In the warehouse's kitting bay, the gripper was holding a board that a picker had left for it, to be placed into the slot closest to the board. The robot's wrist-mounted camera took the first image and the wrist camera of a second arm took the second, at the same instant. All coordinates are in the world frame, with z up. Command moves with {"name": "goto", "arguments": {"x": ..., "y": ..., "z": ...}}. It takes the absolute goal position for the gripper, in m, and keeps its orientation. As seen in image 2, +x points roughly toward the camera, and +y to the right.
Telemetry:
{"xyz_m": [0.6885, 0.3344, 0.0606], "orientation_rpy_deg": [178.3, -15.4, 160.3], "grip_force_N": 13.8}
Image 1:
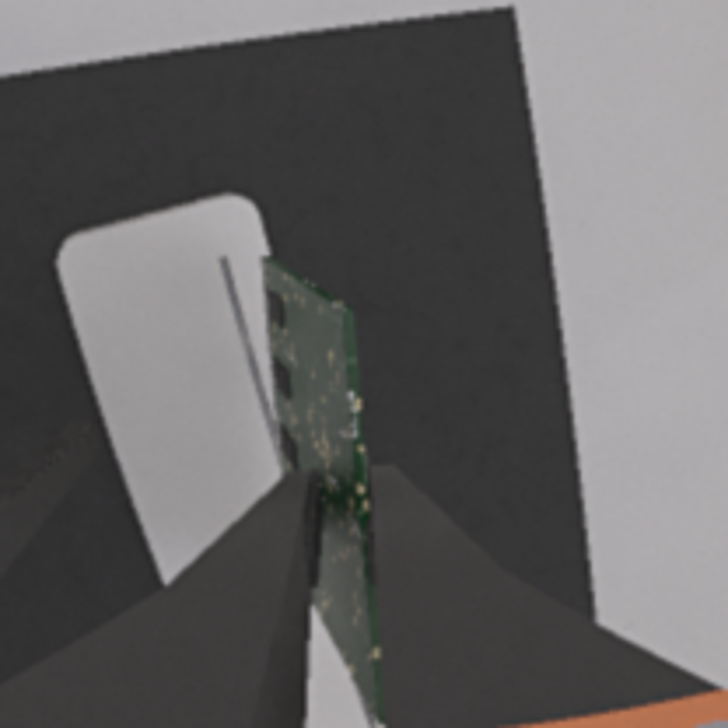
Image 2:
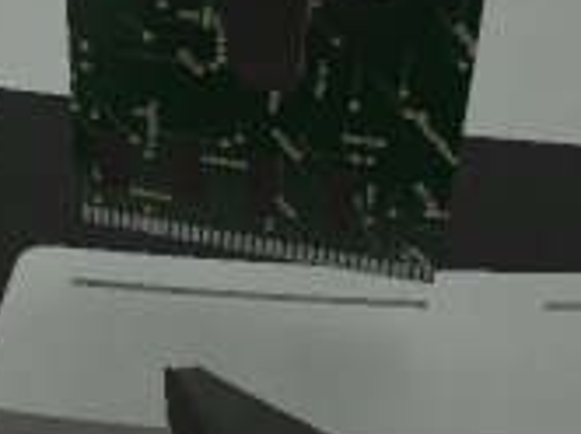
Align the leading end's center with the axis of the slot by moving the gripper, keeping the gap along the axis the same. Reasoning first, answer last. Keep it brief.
Now at [0.6885, 0.3344, 0.0606]
Move by [0.0011, 0.0001, 0.0000]
x: 0.6885 + 0.0011 = 0.6896
y: 0.3344 + 0.0001 = 0.3345
z: 0.0606 + 0.0000 = 0.0606
=> {"name": "goto", "arguments": {"x": 0.6896, "y": 0.3345, "z": 0.0606}}

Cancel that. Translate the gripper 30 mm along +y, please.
{"name": "goto", "arguments": {"x": 0.6885, "y": 0.3644, "z": 0.0606}}

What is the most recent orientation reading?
[178.3, -15.4, 160.3]
